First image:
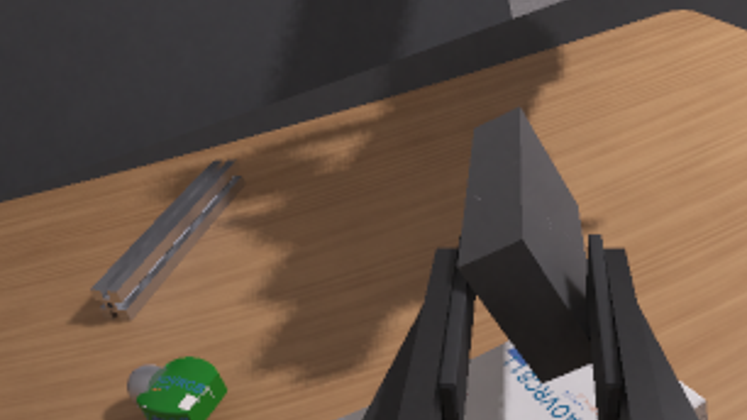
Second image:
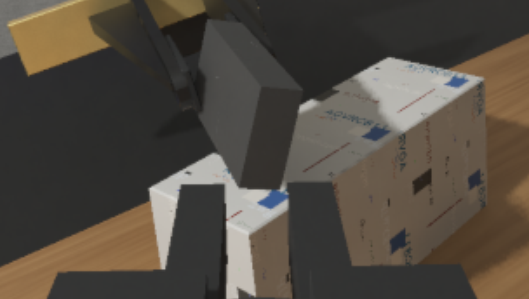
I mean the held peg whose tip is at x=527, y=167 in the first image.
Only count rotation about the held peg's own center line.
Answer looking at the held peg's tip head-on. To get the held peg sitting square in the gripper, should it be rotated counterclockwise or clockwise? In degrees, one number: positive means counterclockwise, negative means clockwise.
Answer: 28.0

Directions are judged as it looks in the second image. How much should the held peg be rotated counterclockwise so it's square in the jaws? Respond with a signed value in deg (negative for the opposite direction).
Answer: 28.0

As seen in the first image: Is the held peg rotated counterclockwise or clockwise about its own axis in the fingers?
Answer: counterclockwise
